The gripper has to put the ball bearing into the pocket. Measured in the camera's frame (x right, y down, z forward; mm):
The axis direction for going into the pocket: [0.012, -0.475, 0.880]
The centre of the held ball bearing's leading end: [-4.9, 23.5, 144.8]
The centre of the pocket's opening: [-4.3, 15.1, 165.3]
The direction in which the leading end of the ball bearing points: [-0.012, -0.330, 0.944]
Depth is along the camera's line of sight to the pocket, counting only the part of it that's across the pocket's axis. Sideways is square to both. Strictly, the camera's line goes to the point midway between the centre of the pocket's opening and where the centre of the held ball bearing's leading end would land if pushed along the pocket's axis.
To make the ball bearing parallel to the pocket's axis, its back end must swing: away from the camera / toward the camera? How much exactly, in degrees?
away, 9°
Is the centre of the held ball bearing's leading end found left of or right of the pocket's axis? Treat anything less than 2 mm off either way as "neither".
neither
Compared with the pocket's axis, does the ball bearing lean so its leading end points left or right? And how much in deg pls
left, 1°
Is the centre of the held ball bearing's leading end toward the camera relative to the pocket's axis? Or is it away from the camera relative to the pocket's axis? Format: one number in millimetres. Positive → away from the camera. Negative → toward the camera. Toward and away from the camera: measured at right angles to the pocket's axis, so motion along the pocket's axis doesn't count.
-2.3
